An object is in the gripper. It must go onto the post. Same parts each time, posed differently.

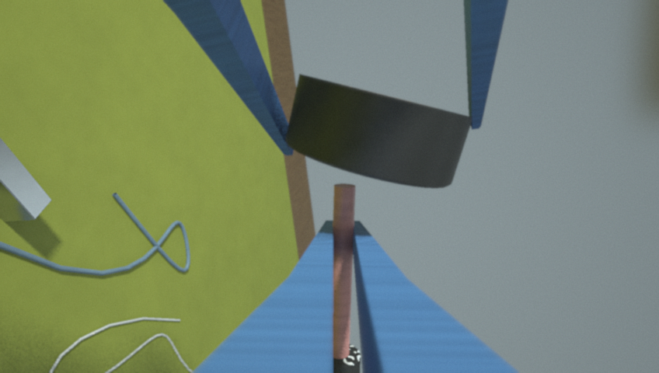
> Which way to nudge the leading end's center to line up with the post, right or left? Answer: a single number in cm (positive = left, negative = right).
0.67
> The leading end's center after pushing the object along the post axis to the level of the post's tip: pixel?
(366, 184)
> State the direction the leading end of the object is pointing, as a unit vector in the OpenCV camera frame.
[-0.24, 0.94, 0.24]
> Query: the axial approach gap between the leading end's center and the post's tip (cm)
0.76 cm

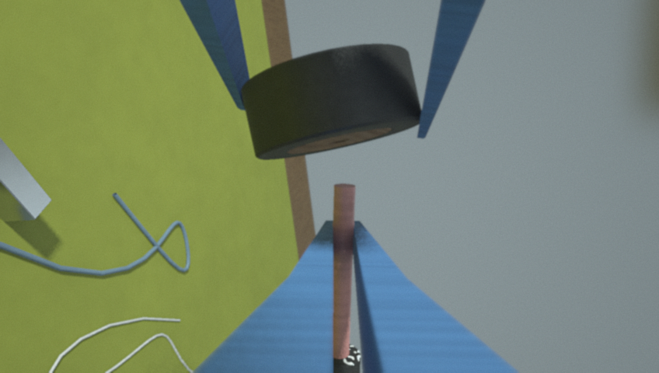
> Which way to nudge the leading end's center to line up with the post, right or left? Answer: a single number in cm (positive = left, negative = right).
-0.21
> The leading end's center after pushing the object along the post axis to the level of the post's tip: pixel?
(338, 183)
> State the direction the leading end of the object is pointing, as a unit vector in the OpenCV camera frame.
[0.21, 0.98, 0.00]
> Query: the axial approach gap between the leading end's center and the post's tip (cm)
1.32 cm

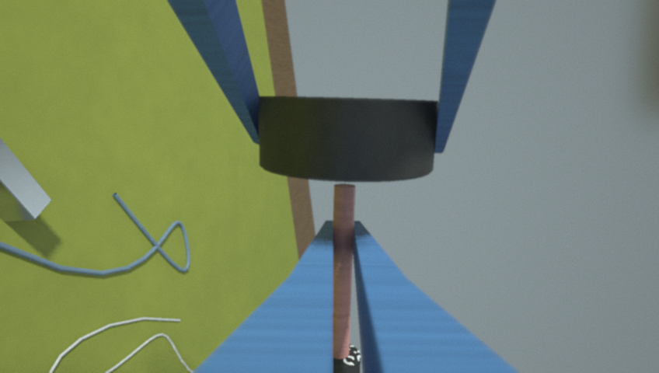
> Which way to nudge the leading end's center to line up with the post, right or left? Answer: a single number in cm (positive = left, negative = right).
0.00
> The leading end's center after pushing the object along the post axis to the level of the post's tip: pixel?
(344, 185)
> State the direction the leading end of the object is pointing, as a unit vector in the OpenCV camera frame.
[-0.03, 0.98, 0.20]
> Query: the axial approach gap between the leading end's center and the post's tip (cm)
0.59 cm
